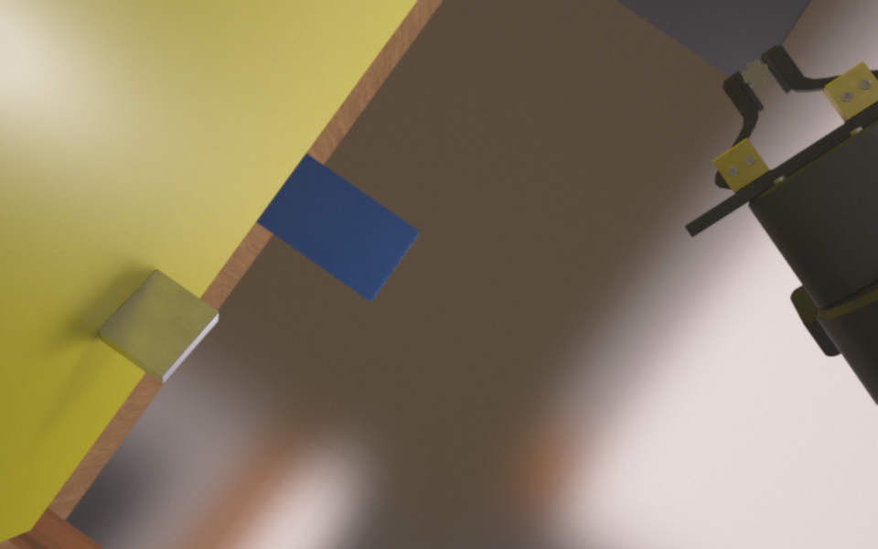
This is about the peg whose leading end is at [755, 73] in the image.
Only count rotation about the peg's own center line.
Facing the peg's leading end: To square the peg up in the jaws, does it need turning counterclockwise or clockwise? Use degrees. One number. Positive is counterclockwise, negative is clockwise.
17

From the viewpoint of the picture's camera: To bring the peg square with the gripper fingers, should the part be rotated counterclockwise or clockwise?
Counterclockwise

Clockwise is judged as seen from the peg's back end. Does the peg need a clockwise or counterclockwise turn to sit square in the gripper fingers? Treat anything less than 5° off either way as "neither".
Clockwise

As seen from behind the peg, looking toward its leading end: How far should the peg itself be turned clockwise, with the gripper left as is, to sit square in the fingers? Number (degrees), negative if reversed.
17
